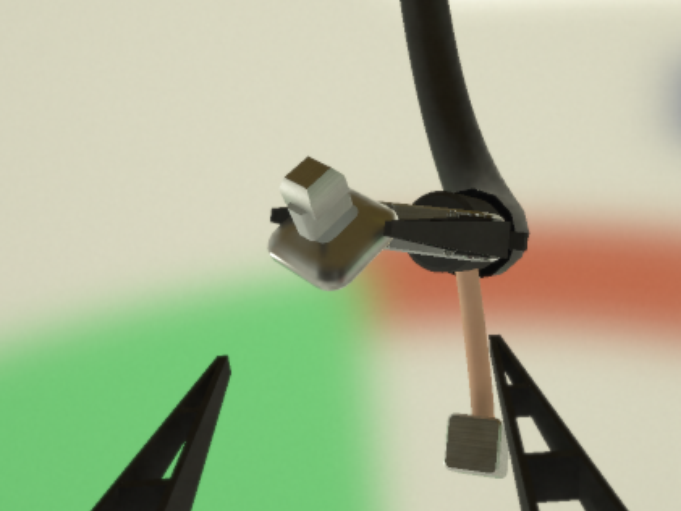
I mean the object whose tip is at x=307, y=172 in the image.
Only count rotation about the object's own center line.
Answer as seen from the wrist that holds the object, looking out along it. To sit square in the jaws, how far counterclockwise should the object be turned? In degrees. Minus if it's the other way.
-22.0
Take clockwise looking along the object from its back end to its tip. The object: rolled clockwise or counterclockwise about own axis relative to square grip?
counterclockwise
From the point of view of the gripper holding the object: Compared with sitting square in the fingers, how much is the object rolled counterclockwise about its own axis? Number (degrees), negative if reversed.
22.0
